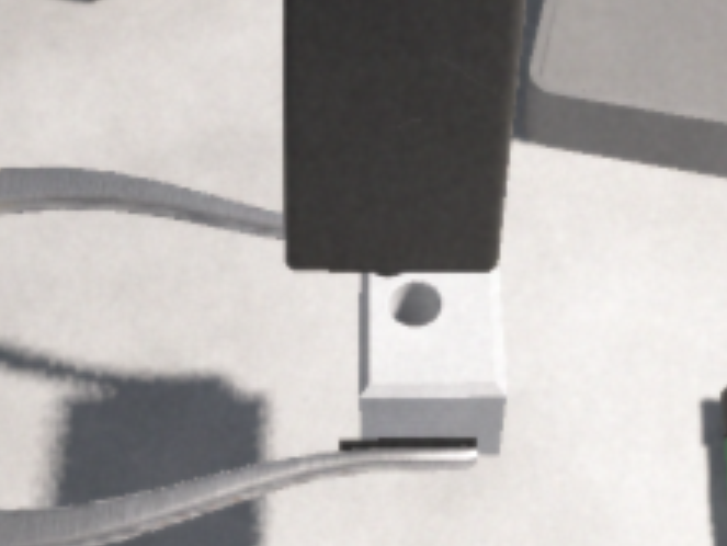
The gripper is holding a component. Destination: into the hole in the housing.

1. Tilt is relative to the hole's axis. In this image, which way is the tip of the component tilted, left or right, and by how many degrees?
Left, 2 degrees
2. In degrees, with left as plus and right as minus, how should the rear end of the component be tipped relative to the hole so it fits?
+2°
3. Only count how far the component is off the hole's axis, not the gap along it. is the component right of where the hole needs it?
no
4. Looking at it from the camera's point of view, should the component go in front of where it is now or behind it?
behind
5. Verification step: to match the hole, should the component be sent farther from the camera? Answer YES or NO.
YES
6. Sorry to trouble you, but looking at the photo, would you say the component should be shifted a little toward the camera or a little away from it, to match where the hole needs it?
away
